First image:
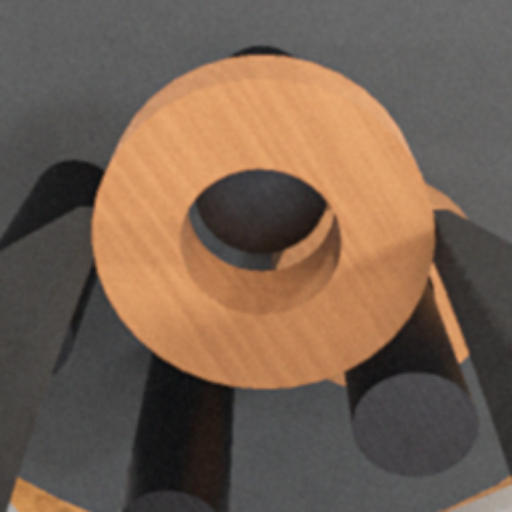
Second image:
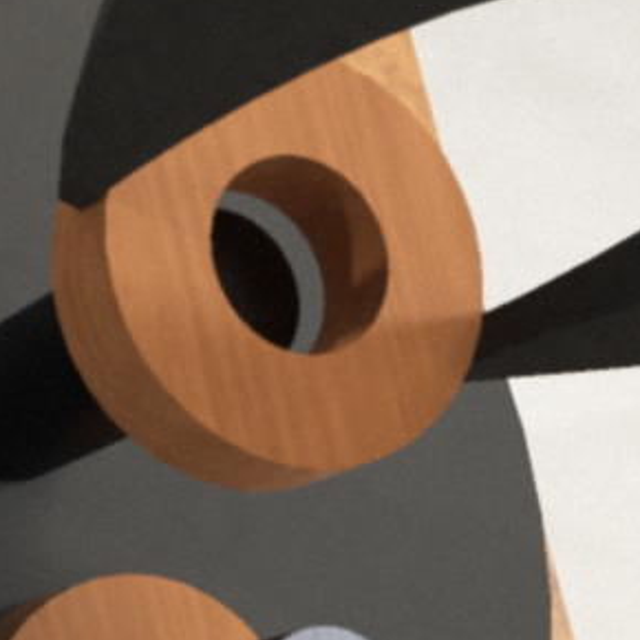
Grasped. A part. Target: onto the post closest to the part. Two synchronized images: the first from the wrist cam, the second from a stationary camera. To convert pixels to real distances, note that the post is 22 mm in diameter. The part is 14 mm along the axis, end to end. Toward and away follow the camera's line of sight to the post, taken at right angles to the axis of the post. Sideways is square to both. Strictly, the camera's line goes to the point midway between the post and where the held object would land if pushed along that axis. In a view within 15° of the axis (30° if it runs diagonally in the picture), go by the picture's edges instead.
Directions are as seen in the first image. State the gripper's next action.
It's lined up and straight, so push it straight on.
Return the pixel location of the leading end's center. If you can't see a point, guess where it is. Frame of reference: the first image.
(260, 205)
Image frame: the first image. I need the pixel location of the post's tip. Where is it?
(261, 193)
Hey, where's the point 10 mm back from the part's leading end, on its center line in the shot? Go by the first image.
(260, 232)
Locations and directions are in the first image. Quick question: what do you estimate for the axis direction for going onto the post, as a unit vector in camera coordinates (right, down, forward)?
[0.10, -0.34, 0.94]
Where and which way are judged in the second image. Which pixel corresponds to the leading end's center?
(238, 286)
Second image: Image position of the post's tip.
(221, 295)
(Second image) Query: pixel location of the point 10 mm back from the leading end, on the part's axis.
(282, 264)
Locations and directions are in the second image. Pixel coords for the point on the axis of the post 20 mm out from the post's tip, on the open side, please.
(308, 249)
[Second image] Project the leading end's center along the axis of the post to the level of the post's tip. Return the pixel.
(219, 296)
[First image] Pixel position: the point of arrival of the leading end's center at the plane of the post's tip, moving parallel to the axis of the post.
(260, 195)
